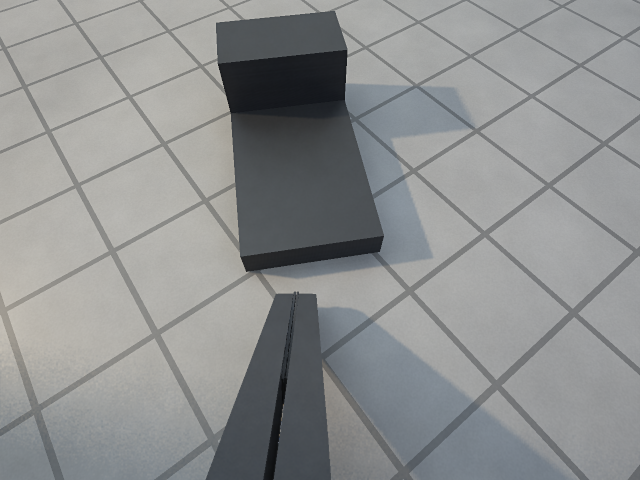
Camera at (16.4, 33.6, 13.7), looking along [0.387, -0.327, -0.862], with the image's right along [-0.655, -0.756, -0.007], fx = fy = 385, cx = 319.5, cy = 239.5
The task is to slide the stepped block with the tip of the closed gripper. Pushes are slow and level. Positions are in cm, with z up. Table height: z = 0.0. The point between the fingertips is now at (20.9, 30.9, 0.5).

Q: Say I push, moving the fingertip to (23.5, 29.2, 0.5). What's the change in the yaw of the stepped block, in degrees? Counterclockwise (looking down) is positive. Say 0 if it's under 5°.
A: 0

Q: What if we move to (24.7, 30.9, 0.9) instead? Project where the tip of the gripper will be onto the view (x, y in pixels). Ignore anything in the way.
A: (236, 230)

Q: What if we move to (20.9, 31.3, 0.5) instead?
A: (287, 309)
